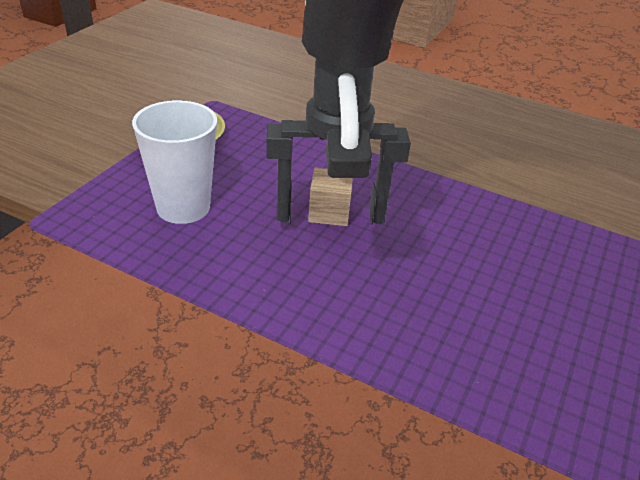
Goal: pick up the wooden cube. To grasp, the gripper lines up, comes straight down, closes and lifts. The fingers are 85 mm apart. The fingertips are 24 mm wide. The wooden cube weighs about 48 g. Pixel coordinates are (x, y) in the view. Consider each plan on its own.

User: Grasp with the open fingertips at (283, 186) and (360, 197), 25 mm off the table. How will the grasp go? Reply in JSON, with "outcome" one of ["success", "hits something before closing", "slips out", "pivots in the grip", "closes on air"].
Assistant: {"outcome": "success"}

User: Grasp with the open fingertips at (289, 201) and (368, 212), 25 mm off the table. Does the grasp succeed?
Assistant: Yes

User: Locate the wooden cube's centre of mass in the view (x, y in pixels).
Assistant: (330, 196)

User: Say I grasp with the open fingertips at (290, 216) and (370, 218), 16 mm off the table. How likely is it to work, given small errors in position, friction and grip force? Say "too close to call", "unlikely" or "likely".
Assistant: too close to call

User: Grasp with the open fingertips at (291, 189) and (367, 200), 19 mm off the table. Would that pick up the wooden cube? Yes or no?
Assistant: Yes

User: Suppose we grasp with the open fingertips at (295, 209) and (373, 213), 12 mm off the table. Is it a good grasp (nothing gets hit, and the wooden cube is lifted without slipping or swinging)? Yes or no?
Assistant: Yes

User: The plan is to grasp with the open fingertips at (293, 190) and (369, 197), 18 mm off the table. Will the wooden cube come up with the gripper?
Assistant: Yes

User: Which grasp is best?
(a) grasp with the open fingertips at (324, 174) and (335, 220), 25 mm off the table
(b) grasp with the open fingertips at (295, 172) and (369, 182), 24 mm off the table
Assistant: (a)
